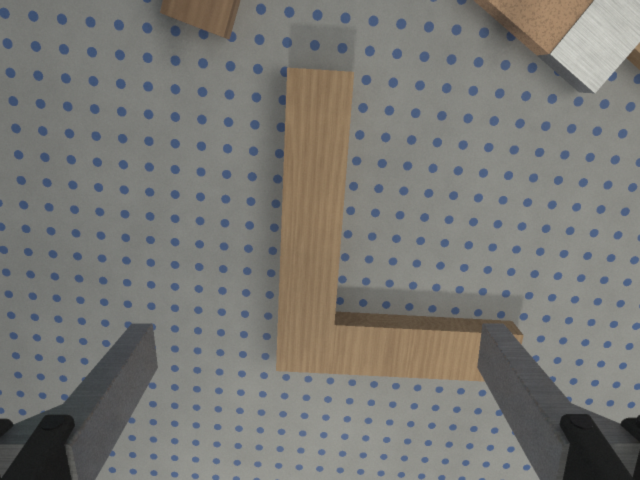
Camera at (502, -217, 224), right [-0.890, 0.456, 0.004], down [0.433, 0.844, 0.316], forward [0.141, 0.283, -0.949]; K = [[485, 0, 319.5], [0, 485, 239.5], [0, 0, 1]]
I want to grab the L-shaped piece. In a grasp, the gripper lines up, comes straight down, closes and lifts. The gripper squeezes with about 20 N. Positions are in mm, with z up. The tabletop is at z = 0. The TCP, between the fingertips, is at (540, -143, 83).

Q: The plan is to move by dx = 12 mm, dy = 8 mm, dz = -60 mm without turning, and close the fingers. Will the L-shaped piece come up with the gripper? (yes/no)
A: no
